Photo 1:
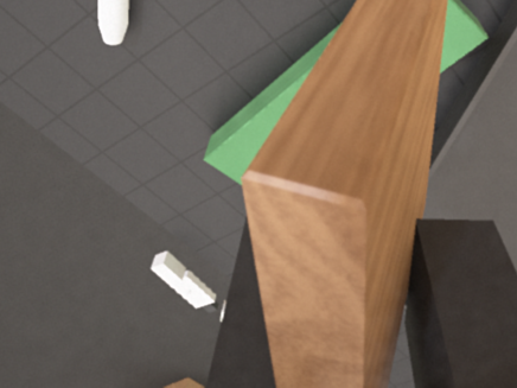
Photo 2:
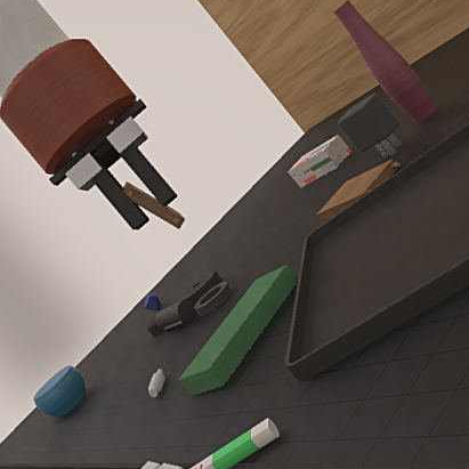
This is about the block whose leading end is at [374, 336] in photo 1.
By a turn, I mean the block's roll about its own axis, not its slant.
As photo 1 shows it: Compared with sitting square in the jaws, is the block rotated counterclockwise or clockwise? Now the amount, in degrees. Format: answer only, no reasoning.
Clockwise, 18.6°
